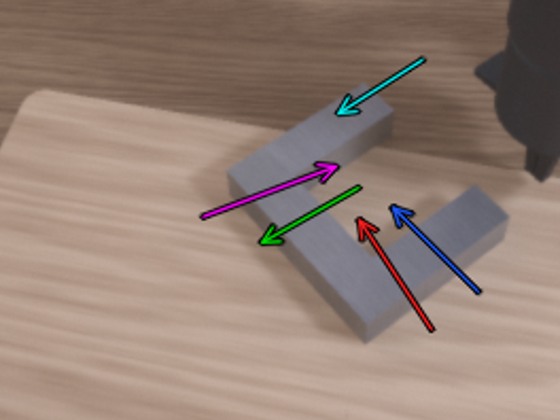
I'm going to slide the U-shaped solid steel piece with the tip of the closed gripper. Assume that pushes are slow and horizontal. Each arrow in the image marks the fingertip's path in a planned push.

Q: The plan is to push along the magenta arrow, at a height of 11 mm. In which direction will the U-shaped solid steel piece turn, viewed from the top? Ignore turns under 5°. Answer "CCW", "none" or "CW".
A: CW
